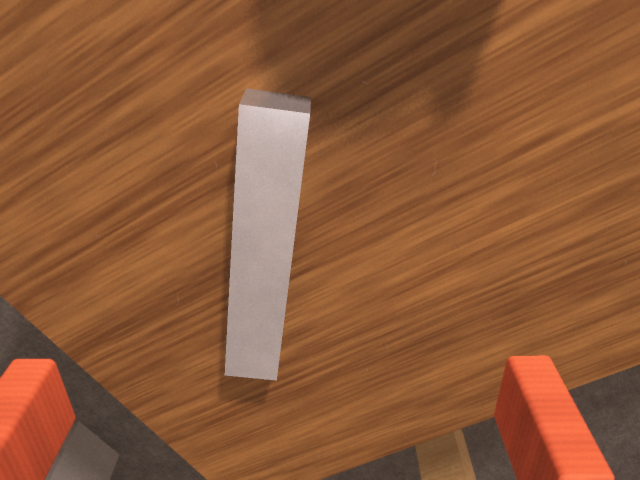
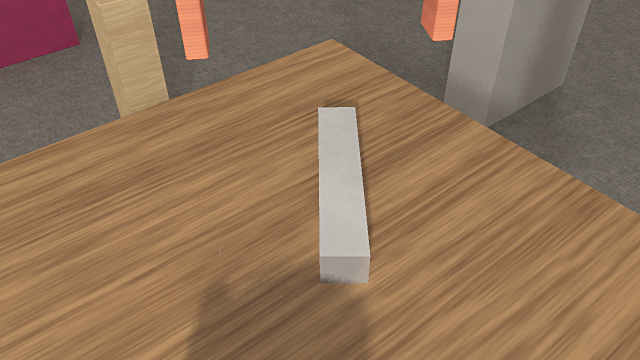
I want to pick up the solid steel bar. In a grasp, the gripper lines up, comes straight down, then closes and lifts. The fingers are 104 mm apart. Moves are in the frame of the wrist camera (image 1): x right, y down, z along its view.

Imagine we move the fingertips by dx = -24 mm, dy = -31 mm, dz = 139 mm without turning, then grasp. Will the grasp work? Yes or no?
Yes

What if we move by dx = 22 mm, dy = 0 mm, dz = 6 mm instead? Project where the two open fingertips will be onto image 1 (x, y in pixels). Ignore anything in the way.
(166, 383) and (579, 380)

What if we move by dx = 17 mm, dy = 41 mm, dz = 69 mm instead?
(203, 446) and (480, 444)

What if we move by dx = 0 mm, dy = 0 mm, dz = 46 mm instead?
(135, 349) and (450, 347)

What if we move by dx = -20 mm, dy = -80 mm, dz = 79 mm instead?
(115, 128) and (379, 126)
